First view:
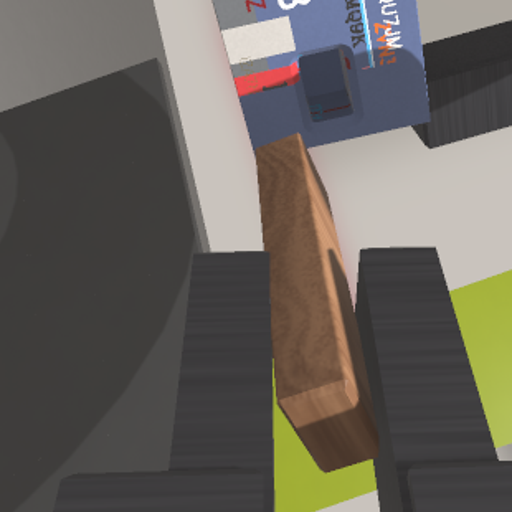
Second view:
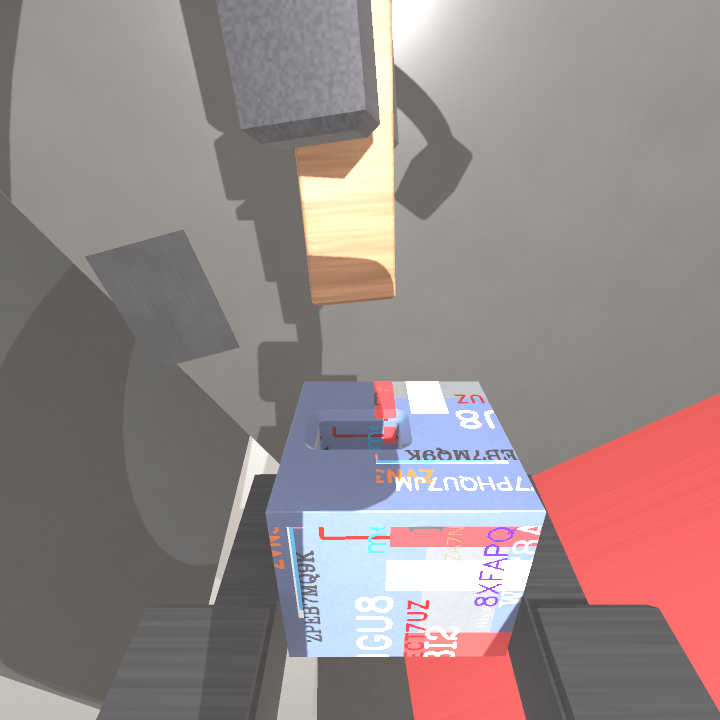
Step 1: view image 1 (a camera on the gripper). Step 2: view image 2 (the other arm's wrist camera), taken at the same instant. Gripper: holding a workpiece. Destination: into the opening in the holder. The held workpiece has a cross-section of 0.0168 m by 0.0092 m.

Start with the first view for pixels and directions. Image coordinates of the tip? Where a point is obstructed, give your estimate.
x=291, y=170
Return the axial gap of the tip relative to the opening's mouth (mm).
25
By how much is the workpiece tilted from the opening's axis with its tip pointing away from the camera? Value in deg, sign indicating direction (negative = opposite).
-2
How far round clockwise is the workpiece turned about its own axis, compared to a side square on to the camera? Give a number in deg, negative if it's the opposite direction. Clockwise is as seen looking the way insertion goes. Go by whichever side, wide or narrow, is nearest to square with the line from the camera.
-13
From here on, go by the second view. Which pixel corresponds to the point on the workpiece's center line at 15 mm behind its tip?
x=347, y=221
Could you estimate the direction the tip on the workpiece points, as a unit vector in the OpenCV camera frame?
[0.04, 0.89, 0.45]
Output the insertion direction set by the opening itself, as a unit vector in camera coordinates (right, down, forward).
[0.00, 0.89, 0.45]
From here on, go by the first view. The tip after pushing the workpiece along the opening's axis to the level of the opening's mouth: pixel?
x=281, y=105
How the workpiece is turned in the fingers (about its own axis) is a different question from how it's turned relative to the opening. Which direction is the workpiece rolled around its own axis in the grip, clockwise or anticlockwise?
Anticlockwise
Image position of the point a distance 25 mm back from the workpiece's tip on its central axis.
x=307, y=266
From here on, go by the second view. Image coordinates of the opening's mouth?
x=358, y=427
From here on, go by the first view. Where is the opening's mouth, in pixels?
x=327, y=90
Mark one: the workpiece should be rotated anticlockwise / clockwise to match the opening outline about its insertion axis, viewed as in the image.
clockwise
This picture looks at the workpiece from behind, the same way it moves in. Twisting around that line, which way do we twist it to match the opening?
Clockwise.
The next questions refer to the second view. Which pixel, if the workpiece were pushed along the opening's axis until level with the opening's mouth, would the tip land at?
x=354, y=399
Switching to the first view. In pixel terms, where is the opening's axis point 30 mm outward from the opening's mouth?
x=350, y=166
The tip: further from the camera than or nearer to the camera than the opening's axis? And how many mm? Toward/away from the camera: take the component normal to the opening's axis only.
1 mm further
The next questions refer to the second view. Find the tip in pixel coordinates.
x=352, y=297
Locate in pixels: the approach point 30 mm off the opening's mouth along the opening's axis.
x=356, y=289
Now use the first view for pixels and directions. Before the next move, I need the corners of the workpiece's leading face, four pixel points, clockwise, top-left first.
x=258, y=147, x=296, y=133, x=323, y=191, x=287, y=204
